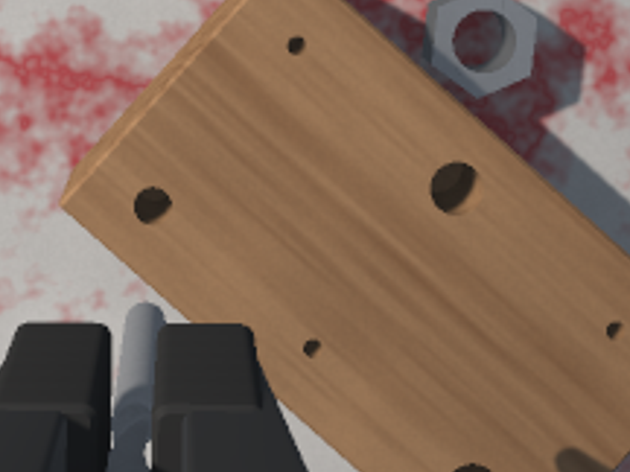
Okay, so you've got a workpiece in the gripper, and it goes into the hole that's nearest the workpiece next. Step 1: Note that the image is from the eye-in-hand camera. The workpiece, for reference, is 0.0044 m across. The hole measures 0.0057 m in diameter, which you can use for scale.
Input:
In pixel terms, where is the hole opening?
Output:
[152, 206]
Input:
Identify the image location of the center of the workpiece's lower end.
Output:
[145, 320]
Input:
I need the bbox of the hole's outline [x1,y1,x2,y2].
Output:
[133, 187, 171, 225]
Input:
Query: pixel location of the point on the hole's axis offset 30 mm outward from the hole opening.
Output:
[145, 270]
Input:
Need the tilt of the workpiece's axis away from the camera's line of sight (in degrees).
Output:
20
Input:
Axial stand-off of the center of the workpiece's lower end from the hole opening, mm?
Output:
Can't tell exactly from nearly end-on: roughly 38 to 57 mm. A look from the side would settle it.
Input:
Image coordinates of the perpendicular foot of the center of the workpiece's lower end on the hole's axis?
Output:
[140, 320]
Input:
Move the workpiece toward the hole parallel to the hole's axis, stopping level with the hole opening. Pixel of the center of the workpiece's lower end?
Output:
[156, 206]
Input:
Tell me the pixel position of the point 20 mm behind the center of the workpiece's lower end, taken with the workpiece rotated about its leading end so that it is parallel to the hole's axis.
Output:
[138, 398]
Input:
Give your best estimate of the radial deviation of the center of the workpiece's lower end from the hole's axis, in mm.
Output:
0.5
